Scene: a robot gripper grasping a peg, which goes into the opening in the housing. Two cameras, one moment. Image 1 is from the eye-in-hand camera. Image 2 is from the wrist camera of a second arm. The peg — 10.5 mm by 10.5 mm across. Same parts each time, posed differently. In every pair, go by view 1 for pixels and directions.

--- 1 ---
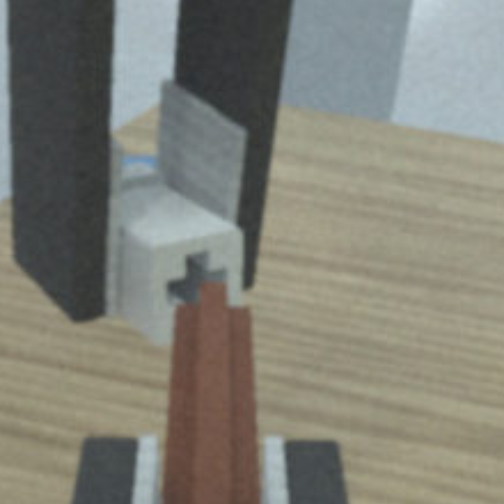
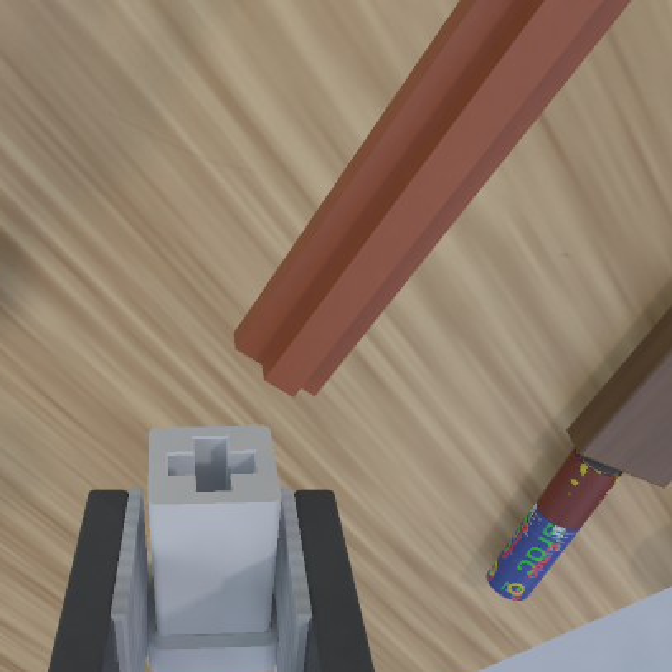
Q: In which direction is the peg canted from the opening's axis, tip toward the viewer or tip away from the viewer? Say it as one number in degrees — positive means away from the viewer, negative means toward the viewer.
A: 25.0

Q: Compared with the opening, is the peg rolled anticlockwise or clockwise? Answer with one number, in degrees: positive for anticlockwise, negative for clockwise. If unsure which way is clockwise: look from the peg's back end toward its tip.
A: -2.0

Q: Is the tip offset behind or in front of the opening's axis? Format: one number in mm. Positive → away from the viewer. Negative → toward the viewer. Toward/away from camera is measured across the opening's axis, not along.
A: -7

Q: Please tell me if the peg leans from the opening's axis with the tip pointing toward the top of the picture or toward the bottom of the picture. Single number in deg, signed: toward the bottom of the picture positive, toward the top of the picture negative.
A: -21.0
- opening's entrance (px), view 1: (198, 288)
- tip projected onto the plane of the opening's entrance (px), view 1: (160, 281)

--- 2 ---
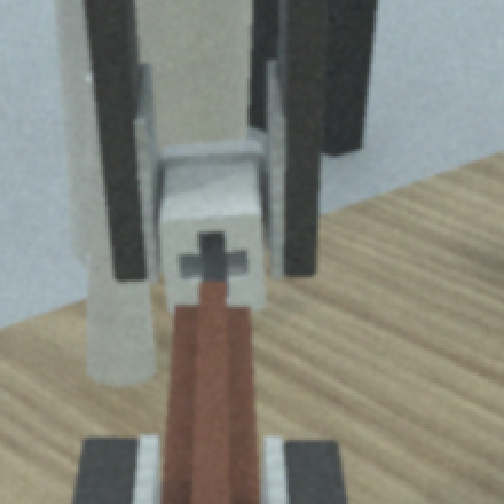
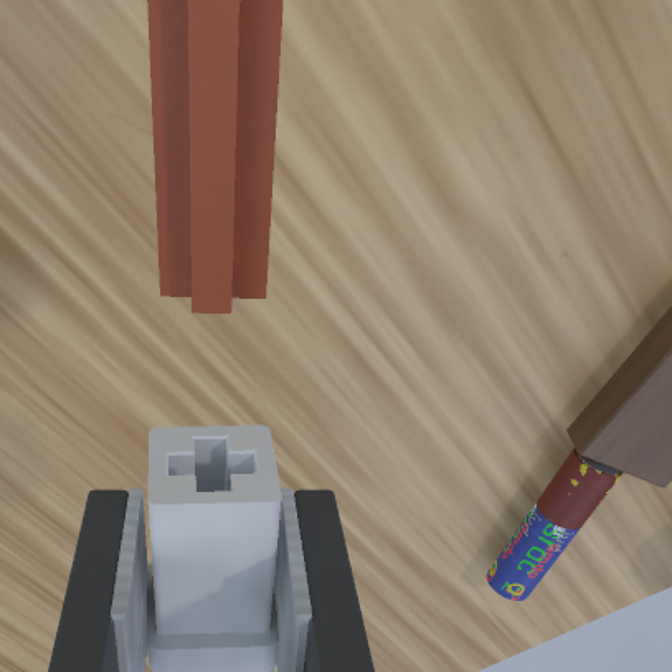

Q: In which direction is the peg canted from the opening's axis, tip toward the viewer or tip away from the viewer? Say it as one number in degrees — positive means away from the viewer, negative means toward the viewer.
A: 0.0

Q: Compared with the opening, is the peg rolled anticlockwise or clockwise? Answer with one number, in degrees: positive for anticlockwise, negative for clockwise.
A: -5.1

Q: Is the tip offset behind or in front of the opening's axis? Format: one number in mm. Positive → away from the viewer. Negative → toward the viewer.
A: -2

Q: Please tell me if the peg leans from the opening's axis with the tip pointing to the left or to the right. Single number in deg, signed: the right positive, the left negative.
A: 0.0
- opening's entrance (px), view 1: (213, 266)
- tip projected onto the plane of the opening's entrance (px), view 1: (213, 251)

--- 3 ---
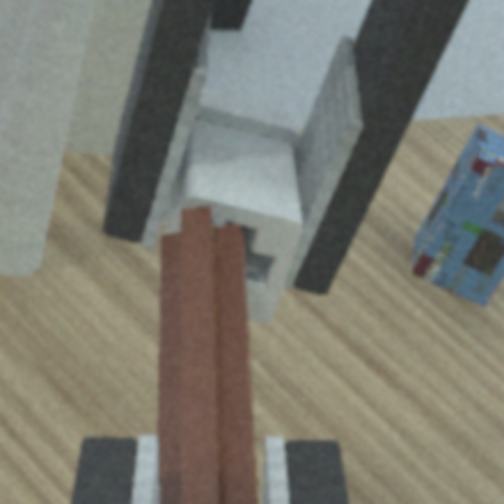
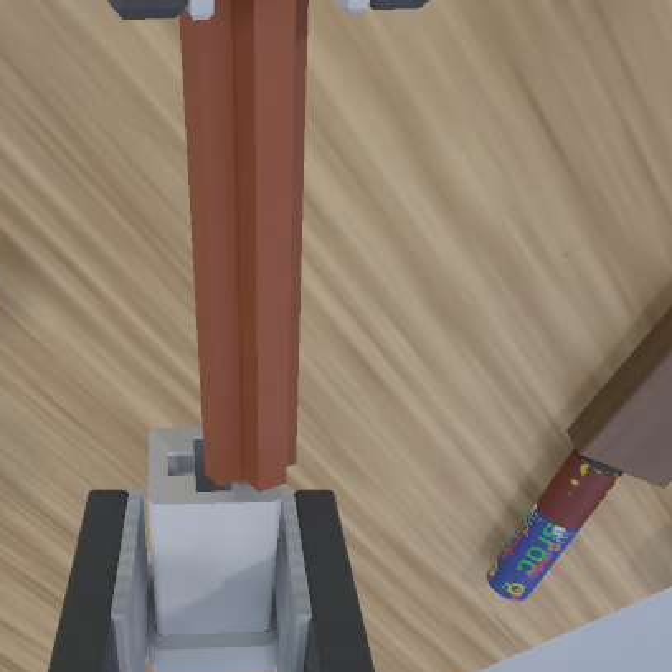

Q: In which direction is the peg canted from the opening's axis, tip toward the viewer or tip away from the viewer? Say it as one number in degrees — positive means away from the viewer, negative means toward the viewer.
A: -7.6

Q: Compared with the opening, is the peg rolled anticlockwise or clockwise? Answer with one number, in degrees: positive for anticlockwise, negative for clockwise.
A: 24.1

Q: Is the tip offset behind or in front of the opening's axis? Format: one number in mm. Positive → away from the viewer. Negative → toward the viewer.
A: -4

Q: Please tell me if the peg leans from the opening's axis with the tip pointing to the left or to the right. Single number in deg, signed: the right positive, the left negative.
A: -0.5
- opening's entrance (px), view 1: (231, 262)
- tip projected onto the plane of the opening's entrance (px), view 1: (202, 237)

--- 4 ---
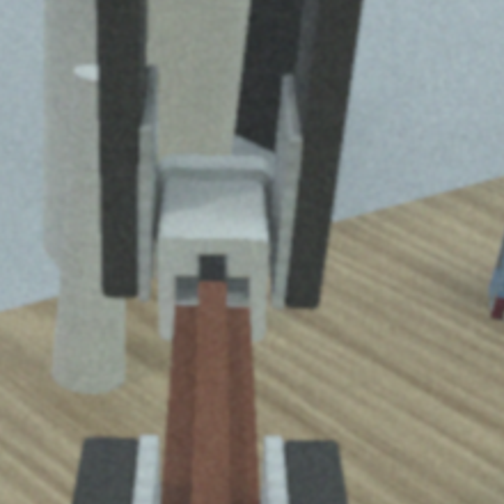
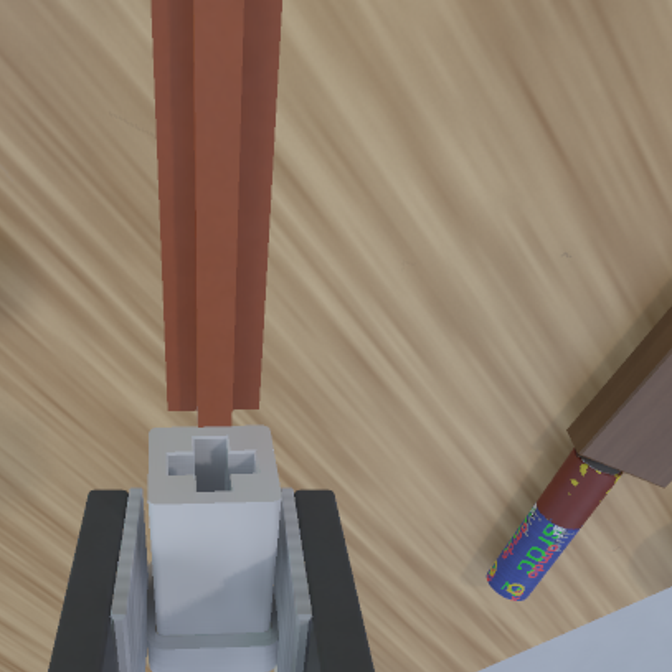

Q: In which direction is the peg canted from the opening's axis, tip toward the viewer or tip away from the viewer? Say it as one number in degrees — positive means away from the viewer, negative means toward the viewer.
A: 0.0

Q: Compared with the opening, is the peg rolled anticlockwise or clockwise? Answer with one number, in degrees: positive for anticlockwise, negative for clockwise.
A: 0.0

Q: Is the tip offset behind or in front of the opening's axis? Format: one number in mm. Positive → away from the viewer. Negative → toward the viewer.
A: 0

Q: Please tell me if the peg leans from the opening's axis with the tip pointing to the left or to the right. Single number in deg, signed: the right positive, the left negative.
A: 0.0
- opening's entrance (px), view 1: (212, 291)
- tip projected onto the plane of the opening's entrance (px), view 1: (212, 291)
